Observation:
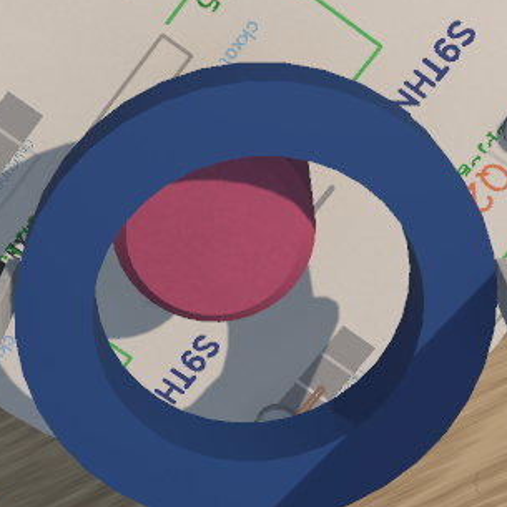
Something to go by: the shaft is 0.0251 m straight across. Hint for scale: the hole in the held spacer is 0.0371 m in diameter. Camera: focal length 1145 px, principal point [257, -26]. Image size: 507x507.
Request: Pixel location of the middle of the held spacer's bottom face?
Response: [254, 281]

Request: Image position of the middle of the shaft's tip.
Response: [213, 235]

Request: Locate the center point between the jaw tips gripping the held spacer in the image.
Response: [257, 275]

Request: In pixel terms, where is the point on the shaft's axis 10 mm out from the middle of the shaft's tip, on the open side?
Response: [209, 273]

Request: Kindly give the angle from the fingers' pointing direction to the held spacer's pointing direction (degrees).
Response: 5

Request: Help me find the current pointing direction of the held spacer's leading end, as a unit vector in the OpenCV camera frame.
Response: [-0.09, -0.21, 0.97]

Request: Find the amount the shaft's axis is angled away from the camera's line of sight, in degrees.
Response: 25

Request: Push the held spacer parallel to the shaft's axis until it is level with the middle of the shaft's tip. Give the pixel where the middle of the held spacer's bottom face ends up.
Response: [254, 263]

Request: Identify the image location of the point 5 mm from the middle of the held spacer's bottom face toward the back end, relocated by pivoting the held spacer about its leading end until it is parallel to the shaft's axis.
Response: [254, 301]

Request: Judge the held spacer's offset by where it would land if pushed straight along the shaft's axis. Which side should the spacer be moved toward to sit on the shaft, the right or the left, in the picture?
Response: left

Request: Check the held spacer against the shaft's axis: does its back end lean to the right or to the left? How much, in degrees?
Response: 5 degrees right

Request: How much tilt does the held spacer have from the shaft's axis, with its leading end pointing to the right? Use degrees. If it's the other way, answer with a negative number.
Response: -5

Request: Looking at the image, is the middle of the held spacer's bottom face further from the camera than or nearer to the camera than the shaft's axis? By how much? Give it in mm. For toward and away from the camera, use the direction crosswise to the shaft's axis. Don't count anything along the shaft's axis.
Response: 3.5 mm further

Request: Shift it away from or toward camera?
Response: Toward
